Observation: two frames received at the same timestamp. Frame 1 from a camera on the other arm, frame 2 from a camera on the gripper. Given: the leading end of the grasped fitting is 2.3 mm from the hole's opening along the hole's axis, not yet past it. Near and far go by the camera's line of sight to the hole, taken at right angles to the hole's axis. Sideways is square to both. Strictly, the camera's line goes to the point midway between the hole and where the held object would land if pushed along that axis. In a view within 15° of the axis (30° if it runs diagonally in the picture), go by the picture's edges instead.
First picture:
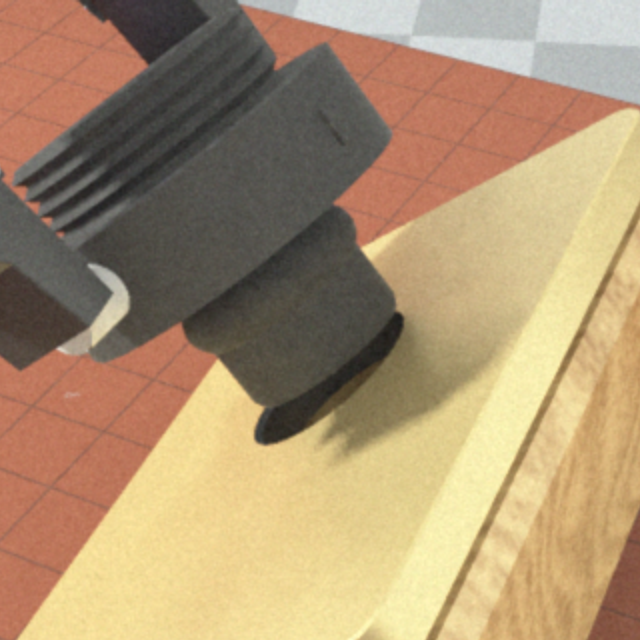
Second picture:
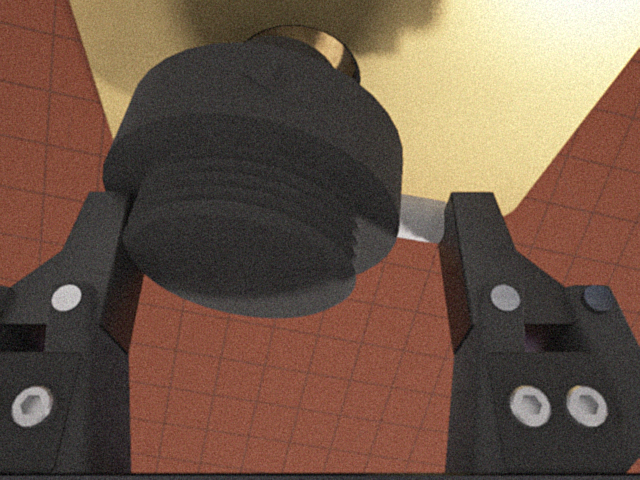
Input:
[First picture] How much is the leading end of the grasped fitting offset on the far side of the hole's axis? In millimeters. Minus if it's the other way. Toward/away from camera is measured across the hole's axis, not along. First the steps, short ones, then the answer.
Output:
The first picture: tip at (328, 353), hole at (328, 376)
The second picture: tip at (283, 84), hole at (295, 80)
Let g be the gap along the axis, d the offset away from the first picture's camera, and s the offset to the right in the first picture
s ≈ 2.5 mm
In the first picture it looks 2.7 mm out along the axis: 0.96 g + 0.29 d = 2.7
In the second picture it looks -2.9 mm across the axis (right is positive): -0.72 d - 0.69 s = -2.9
Solving: g = 2.3 mm, d = 1.6 mm
So: 1.6

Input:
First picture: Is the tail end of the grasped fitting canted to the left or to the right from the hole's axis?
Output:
Right

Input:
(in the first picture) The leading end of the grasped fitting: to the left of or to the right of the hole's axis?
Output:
Right

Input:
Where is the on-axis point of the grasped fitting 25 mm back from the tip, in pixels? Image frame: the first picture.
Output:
(229, 227)

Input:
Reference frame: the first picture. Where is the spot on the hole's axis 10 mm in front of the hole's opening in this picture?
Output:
(287, 330)

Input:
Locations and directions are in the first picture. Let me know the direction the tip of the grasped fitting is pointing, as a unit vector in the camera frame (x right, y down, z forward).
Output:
[0.57, 0.75, 0.34]

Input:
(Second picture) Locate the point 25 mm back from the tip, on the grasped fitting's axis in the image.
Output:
(264, 167)

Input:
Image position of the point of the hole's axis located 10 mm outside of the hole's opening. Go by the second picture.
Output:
(293, 111)

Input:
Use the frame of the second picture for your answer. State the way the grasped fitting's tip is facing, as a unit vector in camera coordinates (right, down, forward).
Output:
[0.13, -0.85, 0.51]

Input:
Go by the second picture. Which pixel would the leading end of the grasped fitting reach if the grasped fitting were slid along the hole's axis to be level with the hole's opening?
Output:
(283, 77)

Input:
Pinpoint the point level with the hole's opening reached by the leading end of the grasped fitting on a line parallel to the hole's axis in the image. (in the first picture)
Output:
(338, 364)
